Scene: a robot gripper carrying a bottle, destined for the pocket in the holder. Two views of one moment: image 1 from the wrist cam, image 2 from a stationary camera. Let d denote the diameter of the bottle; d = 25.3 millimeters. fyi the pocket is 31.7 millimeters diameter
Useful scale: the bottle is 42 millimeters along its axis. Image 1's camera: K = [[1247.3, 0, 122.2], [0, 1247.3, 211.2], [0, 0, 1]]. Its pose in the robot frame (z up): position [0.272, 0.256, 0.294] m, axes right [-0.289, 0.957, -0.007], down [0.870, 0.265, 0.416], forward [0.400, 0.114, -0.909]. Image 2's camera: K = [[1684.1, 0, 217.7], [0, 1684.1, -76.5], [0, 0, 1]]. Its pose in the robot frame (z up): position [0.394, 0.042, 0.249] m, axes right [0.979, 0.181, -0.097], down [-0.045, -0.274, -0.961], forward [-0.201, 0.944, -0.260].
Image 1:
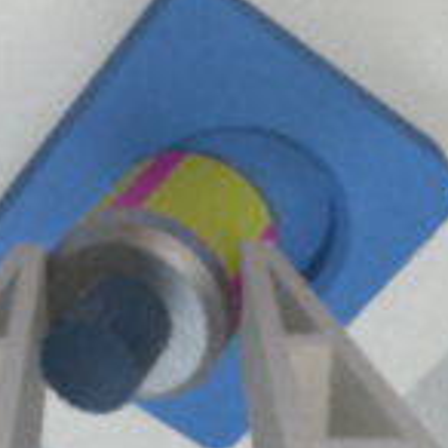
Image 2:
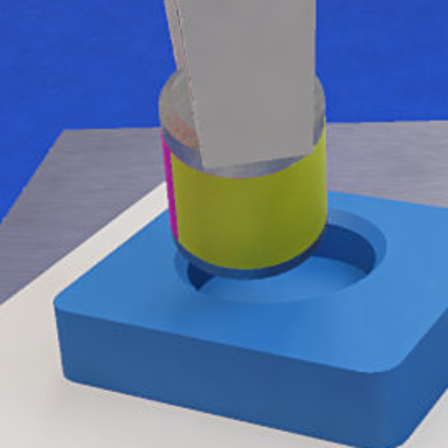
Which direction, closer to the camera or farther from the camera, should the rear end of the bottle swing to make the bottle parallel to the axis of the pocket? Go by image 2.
Farther
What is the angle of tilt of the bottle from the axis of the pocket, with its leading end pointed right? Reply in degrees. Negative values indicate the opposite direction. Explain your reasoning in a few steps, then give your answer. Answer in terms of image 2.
Leading end at [249, 229]
10 mm back along its center line: [246, 185]
If it were straight, that would be at [243, 172]
The difference has a component of 2.1 px right
At about 6.27 px/mm, that's 2.1 / 6.27 = 0.3 mm
Its rear end leans asin(0.3 / 10) = 2° that way, so its leading end points left
Answer: -2
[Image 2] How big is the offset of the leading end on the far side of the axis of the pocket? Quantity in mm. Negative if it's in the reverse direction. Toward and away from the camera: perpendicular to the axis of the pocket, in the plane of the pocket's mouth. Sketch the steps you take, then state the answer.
Image 2: leading end at [249, 229], pocket at [280, 251]
Image 1: leading end at [198, 224], pocket at [234, 235]
Let g be the gap along the axis, d the offset away from image 2's camera, and s the offset to the right in image 2
s ≈ -4.7 mm
In image 2 it looks 3.9 mm out along the axis: 0.9 g + 0.44 d = 3.9
In image 1 it looks -4.8 mm across the axis (right is positive): 0.96 d - 0.28 s = -4.8
Solving: g = 7.4 mm, d = -6.4 mm
Answer: -6.4
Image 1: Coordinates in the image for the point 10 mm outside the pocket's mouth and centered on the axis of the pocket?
[239, 265]
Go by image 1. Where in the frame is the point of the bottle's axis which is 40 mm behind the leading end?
[93, 359]
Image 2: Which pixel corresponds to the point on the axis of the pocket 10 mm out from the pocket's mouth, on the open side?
[274, 196]
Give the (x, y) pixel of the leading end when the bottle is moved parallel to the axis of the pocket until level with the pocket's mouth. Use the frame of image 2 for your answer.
[253, 271]
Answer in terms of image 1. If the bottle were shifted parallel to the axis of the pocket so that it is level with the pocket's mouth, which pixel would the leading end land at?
[196, 203]
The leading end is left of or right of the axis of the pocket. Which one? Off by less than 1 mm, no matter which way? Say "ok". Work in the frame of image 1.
Left
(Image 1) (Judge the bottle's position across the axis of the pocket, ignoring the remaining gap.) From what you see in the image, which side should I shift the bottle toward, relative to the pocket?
The right
